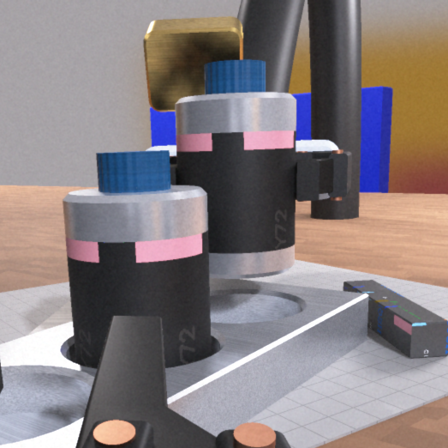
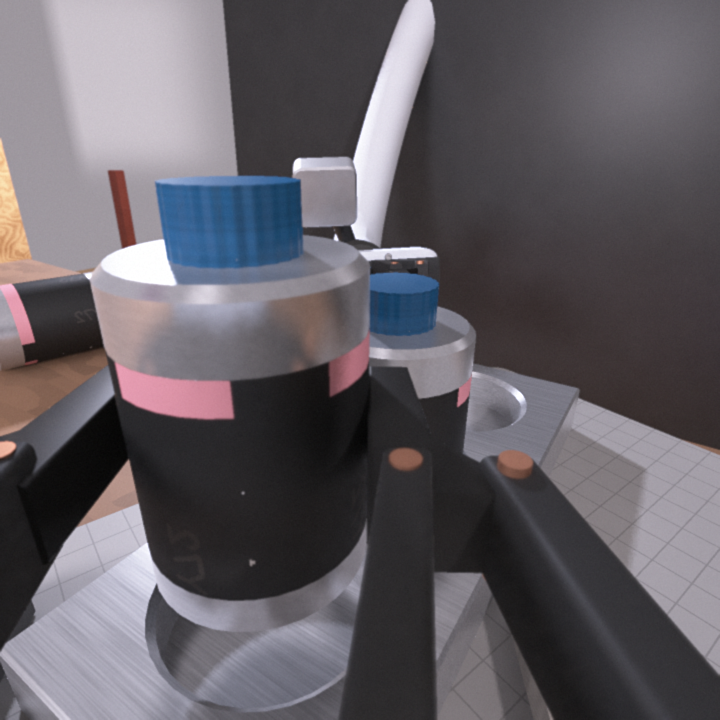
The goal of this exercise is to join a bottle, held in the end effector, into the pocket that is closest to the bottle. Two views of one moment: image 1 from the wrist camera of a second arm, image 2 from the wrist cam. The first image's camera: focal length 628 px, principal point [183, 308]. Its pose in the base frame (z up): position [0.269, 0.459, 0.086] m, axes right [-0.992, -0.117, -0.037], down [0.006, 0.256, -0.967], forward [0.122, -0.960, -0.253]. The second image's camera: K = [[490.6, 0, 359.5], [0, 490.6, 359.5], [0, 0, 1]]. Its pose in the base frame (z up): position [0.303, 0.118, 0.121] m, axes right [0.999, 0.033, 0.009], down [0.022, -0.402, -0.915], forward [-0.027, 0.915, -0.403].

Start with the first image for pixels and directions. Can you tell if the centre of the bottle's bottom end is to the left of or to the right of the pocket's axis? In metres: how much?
0.0001 m right
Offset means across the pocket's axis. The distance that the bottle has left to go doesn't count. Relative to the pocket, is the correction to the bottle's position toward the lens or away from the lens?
Toward the lens
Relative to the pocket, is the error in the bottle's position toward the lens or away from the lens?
Away from the lens
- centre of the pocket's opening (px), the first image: [237, 304]
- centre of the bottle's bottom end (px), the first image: [237, 267]
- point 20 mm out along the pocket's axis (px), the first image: [236, 256]
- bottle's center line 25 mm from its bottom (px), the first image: [236, 206]
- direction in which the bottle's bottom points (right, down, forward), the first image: [0.03, 0.97, 0.25]
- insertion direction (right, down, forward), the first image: [0.04, 0.97, 0.25]
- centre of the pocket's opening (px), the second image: [270, 589]
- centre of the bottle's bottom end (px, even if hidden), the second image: [264, 545]
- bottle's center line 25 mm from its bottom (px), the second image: [255, 454]
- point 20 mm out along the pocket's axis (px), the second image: [264, 525]
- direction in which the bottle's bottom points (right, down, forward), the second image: [-0.01, 0.92, 0.40]
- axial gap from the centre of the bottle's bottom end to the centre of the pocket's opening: 0.0151 m
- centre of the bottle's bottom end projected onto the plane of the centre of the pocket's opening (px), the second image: [268, 593]
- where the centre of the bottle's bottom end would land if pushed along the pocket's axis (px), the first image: [237, 303]
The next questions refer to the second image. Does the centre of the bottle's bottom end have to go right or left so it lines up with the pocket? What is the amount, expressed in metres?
0.0003 m right
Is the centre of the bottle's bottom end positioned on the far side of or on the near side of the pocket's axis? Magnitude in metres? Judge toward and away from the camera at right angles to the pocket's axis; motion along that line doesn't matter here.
0.0012 m to the near side
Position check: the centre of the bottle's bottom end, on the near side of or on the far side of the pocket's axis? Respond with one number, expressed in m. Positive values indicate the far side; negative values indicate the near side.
-0.0012
